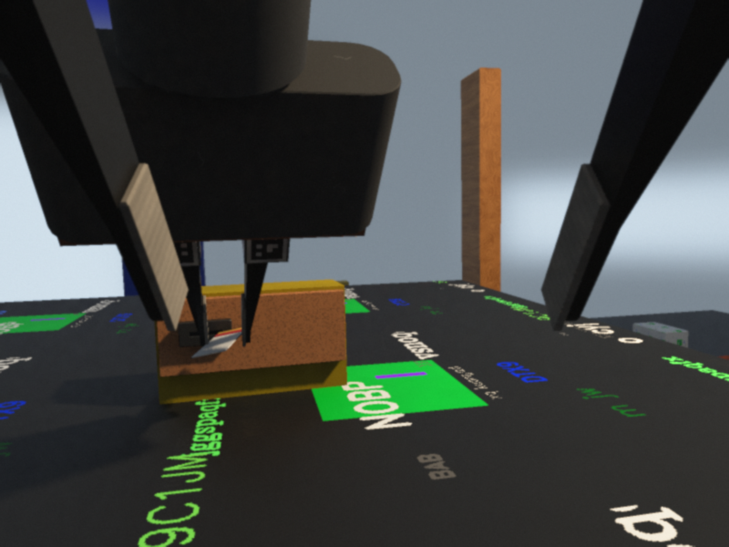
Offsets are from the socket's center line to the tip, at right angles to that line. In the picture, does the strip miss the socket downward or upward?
It misses upward in the picture.
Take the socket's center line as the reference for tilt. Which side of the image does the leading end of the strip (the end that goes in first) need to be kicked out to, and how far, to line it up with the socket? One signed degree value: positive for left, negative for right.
15°
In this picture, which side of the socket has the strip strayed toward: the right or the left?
It has strayed toward the right.
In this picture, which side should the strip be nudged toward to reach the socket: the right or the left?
It should be nudged toward the left.
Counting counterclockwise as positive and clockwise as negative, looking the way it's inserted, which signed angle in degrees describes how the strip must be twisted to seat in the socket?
-11°
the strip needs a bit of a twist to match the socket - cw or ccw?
cw
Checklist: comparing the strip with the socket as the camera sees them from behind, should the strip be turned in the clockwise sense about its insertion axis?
Yes
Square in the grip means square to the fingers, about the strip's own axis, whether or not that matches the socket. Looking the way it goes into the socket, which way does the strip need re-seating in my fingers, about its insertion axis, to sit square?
Clockwise
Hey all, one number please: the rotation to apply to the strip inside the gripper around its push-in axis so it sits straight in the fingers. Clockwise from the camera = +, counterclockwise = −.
11°
